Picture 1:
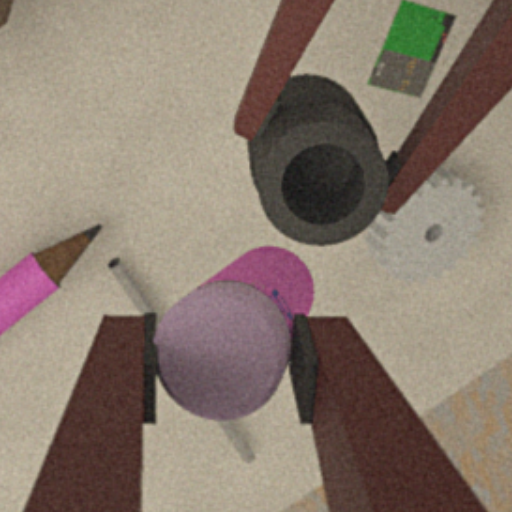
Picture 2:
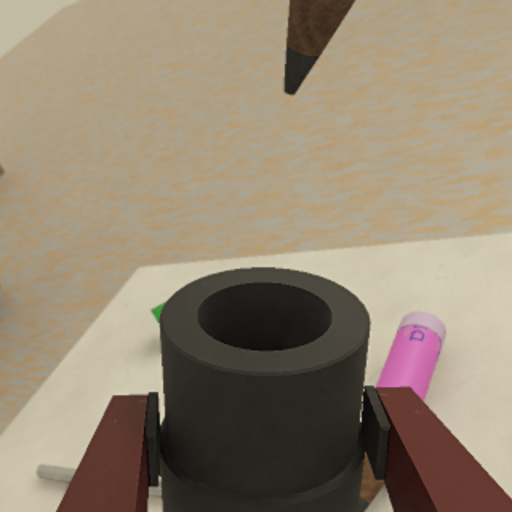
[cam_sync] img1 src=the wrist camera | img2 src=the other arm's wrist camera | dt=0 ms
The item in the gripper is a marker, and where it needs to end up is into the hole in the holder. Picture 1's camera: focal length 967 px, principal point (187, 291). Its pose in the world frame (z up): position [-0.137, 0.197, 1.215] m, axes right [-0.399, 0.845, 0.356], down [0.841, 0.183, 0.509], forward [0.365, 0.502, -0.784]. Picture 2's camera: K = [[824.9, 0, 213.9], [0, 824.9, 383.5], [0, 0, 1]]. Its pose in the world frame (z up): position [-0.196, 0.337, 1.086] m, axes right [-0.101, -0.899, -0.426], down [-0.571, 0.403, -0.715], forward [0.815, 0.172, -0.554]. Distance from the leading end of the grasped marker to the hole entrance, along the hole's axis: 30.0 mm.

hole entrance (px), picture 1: (323, 185)
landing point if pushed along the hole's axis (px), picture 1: (274, 232)
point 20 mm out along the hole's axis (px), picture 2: (267, 196)
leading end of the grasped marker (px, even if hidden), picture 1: (281, 274)
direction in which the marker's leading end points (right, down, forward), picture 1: [0.19, -0.13, 0.97]
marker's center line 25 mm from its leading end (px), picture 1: (271, 288)
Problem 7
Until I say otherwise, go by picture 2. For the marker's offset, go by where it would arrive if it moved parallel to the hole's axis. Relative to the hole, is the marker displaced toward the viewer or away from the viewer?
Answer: Away from the viewer
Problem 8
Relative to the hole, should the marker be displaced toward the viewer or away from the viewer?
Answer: Toward the viewer
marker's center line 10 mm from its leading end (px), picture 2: (310, 29)
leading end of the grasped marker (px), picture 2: (289, 92)
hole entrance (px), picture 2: (264, 314)
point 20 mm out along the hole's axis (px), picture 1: (331, 209)
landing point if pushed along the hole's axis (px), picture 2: (282, 264)
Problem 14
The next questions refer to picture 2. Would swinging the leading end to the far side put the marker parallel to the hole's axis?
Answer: no
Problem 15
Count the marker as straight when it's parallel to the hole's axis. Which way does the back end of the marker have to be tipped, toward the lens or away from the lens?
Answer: Away from the lens
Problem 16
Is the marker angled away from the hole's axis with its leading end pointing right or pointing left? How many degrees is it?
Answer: 16° left
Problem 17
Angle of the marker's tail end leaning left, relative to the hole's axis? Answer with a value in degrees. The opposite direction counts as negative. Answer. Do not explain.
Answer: -16
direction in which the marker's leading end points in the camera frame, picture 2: [-0.25, 0.70, 0.67]
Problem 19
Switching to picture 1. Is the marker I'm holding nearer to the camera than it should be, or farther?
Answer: It's farther than it should be.
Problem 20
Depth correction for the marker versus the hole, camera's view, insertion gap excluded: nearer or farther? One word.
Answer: nearer
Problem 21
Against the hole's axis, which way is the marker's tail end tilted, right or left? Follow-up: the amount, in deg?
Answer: 5° left
